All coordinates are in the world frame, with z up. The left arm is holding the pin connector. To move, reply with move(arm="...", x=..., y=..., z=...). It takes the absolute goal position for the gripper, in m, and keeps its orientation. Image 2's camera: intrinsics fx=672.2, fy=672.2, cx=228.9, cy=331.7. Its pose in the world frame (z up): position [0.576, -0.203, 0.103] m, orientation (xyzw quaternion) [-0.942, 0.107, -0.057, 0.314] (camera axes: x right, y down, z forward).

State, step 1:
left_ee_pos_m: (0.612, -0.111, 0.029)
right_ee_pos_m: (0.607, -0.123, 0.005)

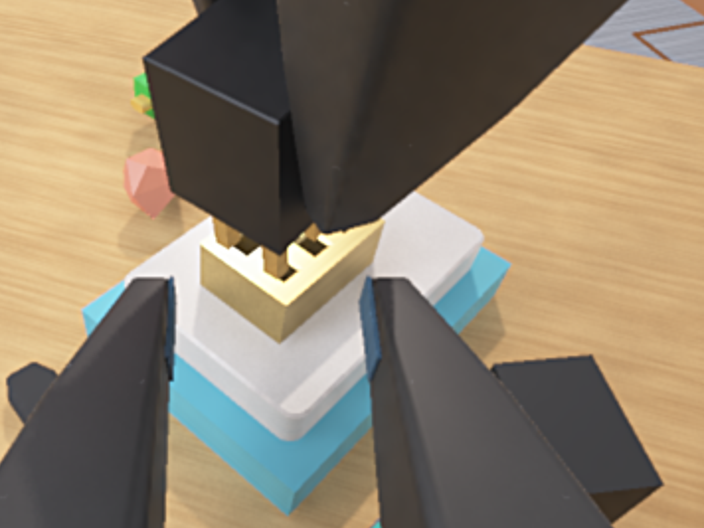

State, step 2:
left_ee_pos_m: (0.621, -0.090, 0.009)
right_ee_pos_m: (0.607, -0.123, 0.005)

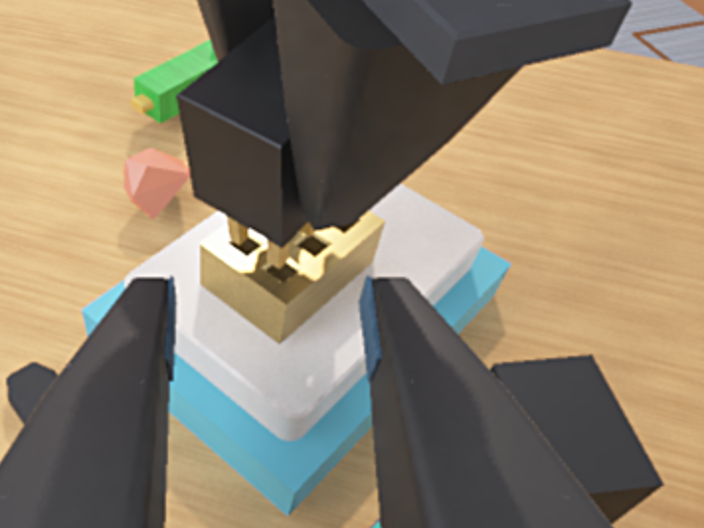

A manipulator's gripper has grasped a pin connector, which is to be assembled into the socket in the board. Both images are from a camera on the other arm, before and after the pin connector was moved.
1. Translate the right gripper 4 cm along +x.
move(arm="right", x=0.647, y=-0.123, z=0.005)
